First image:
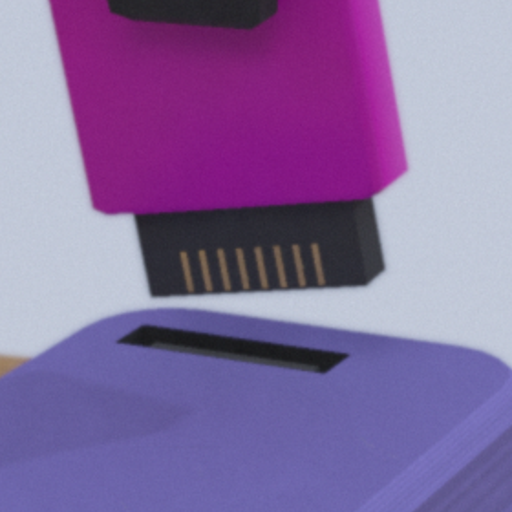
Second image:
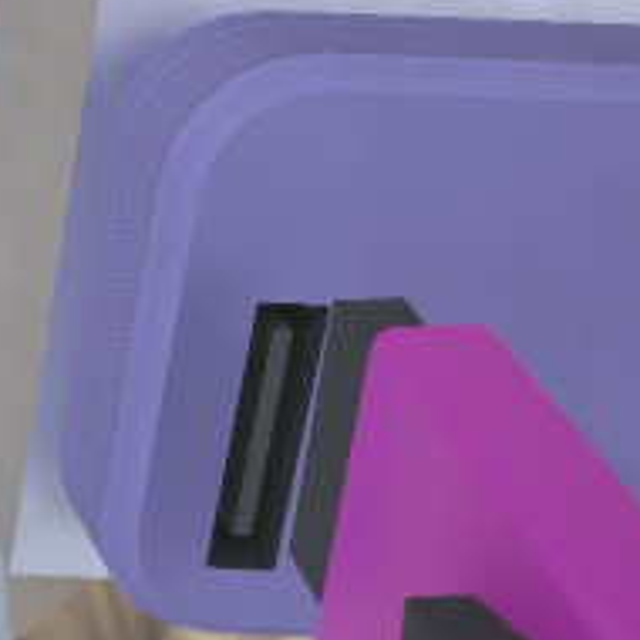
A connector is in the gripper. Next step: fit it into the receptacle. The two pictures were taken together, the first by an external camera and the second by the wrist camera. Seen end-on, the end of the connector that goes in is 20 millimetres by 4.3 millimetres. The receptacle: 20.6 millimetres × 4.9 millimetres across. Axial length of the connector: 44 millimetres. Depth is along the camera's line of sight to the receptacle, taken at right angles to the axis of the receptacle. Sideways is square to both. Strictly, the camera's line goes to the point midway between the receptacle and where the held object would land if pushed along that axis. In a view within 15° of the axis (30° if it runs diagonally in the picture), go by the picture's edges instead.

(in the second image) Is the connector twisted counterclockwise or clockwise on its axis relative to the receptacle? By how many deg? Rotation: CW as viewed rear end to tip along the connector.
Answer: 6° counterclockwise
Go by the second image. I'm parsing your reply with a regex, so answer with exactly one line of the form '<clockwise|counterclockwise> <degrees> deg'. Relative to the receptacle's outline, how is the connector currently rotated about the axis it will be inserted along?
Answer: counterclockwise 6 deg
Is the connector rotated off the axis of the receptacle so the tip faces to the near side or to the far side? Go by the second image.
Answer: near side
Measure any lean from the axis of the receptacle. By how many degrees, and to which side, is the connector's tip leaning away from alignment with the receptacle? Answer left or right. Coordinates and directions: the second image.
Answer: 5 degrees, right
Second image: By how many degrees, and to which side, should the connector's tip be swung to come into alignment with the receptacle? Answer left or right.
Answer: 5 degrees, left
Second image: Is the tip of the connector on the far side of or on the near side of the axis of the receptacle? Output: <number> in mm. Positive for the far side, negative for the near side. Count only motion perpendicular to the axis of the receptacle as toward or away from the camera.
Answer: -2.4
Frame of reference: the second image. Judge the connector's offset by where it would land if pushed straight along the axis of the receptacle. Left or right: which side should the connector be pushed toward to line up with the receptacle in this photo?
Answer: left
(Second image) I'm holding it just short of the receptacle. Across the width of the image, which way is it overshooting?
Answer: To the right.
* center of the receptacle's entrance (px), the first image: (231, 348)
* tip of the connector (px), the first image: (267, 285)
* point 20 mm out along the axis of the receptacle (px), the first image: (217, 123)
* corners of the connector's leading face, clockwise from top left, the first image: (150, 299), (171, 283), (386, 271), (367, 287)
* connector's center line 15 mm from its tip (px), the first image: (233, 112)
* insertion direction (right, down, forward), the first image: [0.03, 0.94, 0.35]
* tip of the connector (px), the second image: (342, 427)
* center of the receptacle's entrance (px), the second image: (266, 440)
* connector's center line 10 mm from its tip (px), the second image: (409, 528)
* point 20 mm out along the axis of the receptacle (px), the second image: (399, 605)
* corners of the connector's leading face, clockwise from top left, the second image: (331, 298), (402, 295), (352, 547), (286, 549)
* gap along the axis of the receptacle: 6.8 mm
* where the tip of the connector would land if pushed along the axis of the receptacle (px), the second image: (299, 379)
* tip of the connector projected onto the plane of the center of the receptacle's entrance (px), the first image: (272, 361)
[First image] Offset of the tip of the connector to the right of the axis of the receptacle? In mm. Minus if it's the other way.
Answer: 3.3
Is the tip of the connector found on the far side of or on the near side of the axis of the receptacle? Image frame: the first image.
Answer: near side
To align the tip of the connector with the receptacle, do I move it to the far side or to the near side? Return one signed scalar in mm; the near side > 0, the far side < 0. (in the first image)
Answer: -3.6
